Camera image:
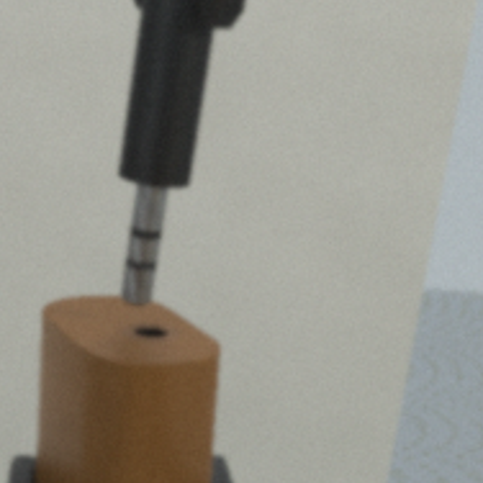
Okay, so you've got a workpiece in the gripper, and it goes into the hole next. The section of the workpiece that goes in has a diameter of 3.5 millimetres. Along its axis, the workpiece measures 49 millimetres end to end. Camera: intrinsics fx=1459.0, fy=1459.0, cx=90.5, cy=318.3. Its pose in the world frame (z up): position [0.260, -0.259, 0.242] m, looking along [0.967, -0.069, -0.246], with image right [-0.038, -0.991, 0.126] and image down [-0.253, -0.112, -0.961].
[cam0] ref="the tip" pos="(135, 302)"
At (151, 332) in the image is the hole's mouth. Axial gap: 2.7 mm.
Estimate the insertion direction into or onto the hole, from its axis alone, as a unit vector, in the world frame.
[0.04, -0.08, -1.00]

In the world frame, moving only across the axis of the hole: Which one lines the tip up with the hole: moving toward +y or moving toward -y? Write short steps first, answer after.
Move to the right ≈ 1.9 mm, along [-0.09, -0.99, 0.08]
Move away from the viewer ≈ -2.1 mm, along [1.00, -0.08, 0.05]
y: 1.9 × -0.99 + -2.1 × -0.08 = -1.7 mm
Answer: -y

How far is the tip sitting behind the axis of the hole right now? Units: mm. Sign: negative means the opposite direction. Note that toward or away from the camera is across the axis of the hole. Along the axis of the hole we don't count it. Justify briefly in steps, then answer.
Tip at (135, 302), hole at (151, 332)
Gap along the axis ≈ 2.7 mm
Pushed straight in, it lands at (133, 326)
Its miss has a component of 5.6 px away from the viewer
Scale that way ≈ 2.69 px/mm
Offset = 5.6 / 2.69 = 2.1 mm
Answer: 2.1

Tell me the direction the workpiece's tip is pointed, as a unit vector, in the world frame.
[0.07, 0.00, -1.00]

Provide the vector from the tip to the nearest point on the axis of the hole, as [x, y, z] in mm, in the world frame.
[-2.2, -1.8, 0.1]

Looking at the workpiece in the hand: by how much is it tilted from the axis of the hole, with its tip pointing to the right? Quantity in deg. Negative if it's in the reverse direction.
-5

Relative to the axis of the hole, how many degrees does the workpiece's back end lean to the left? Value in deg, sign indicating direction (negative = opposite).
-5

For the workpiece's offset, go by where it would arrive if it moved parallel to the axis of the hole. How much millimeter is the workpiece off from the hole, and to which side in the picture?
1.9 mm to the left

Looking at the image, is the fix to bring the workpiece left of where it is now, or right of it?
The fix is to bring it right.

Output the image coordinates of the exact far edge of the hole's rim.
(151, 327)

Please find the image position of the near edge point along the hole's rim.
(151, 338)

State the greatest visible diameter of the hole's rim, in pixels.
35

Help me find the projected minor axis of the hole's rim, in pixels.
10

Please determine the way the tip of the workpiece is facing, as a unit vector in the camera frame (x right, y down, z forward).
[-0.13, 0.94, 0.31]

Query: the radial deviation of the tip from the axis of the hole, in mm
2.8
